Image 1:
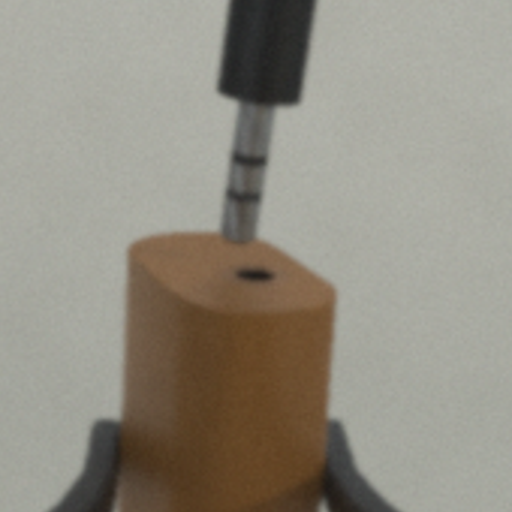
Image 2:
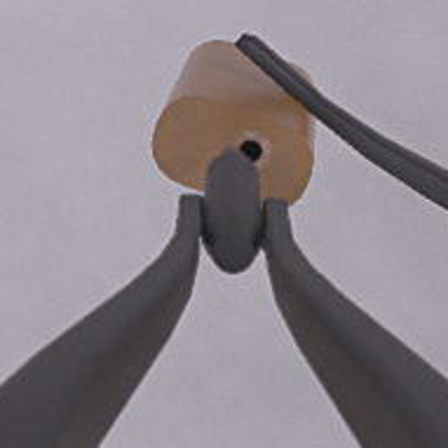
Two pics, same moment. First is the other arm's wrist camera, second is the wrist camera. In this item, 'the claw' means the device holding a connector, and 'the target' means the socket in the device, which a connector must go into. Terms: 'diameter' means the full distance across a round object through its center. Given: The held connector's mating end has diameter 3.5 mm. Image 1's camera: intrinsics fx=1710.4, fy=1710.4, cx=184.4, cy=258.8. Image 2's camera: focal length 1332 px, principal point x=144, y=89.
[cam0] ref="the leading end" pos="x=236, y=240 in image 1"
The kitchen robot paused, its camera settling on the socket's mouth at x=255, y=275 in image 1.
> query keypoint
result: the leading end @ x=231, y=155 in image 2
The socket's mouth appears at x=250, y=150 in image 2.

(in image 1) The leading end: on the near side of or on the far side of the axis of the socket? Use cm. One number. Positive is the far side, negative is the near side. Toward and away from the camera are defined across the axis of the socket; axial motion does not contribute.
0.21

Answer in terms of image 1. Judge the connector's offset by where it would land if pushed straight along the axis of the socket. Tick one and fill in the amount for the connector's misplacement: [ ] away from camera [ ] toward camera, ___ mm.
Away from camera, 2.1 mm
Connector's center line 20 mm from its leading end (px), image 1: x=268, y=30
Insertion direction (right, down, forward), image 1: [-0.05, 0.96, 0.29]
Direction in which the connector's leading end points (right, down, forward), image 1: [-0.13, 0.94, 0.31]
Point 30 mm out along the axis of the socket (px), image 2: x=237, y=214
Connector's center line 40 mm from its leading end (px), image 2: x=232, y=232
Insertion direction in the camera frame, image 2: [0.14, -0.24, 0.96]
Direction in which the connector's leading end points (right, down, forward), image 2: [0.06, -0.19, 0.98]
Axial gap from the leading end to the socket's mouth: 0.27 cm
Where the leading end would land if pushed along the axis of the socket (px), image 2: x=232, y=150
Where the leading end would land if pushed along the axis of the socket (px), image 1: x=235, y=267

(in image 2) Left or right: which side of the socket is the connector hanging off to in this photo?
left

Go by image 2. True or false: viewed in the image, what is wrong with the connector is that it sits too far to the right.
False
